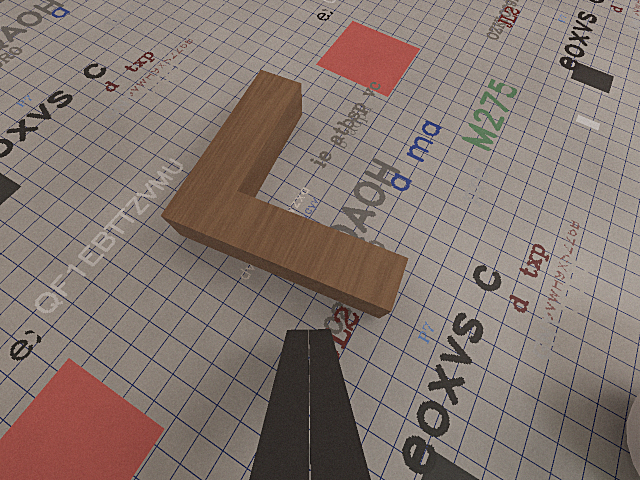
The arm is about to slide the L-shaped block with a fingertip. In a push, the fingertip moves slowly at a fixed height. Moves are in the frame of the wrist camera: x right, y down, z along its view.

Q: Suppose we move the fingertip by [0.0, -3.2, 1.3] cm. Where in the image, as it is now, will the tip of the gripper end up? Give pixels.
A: [310, 244]

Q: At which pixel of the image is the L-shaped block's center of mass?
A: [271, 198]

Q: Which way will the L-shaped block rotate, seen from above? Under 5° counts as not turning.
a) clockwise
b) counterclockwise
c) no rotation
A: b

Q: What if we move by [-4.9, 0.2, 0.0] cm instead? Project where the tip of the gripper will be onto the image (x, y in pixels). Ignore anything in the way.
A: [157, 350]

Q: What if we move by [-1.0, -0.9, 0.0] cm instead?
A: [279, 317]
